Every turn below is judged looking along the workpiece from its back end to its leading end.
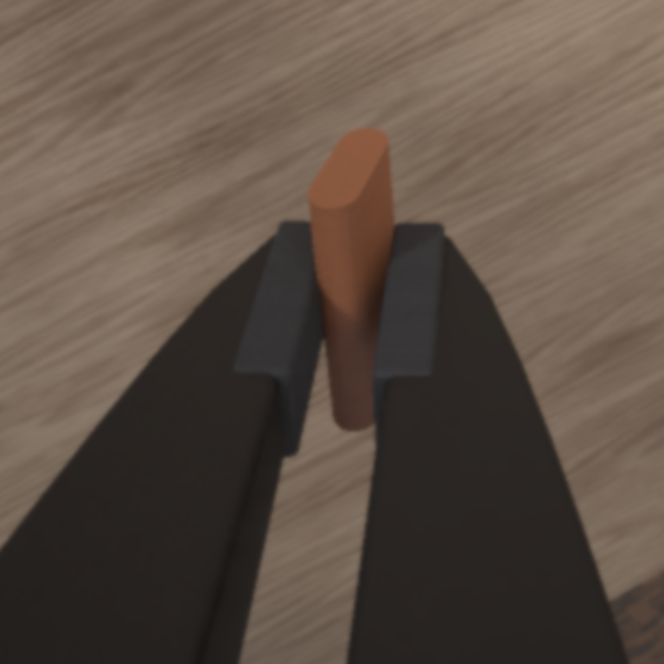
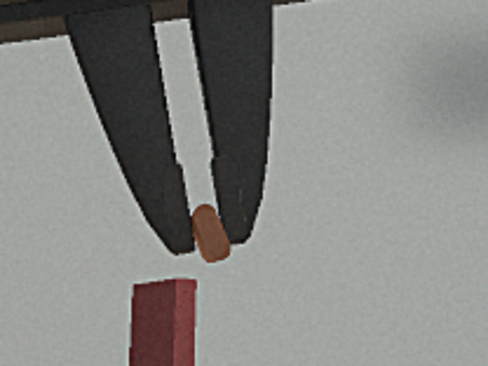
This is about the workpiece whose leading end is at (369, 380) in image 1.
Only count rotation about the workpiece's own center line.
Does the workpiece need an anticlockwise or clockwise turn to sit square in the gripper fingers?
anticlockwise
